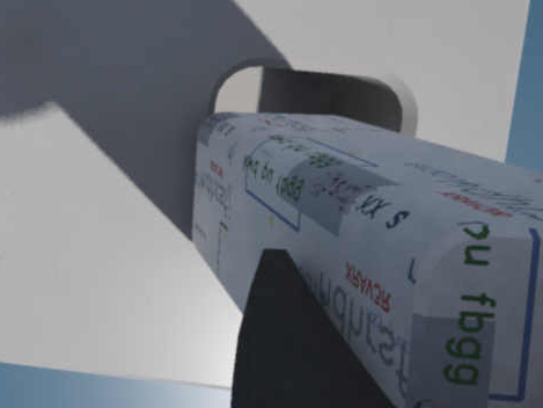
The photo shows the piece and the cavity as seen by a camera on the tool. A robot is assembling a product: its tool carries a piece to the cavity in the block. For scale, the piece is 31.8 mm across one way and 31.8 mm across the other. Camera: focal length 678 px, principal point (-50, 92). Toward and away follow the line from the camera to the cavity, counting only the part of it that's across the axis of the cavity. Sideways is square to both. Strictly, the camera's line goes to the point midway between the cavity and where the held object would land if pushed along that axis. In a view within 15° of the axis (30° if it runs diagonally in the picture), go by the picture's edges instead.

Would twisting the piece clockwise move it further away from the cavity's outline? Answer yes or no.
No

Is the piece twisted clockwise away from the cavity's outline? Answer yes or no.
No

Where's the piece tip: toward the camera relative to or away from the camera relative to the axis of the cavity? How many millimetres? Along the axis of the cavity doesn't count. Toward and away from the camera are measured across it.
toward, 5.1 mm

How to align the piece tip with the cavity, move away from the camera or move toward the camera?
away

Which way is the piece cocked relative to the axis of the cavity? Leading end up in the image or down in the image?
up

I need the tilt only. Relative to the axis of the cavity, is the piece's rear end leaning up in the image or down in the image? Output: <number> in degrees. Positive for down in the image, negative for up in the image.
2

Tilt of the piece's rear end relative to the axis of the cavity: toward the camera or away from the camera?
toward

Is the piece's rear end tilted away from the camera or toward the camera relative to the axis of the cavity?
toward
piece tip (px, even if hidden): (272, 188)
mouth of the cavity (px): (305, 162)
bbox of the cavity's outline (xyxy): [201, 63, 413, 261]
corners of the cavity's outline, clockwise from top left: (223, 63), (413, 80), (387, 261), (201, 241)
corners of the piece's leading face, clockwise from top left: (201, 113), (356, 119), (345, 264), (193, 254)
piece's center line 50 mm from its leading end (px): (395, 271)
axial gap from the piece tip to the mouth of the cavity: 3.7 mm
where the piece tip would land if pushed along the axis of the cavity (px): (266, 184)
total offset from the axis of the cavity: 9.4 mm
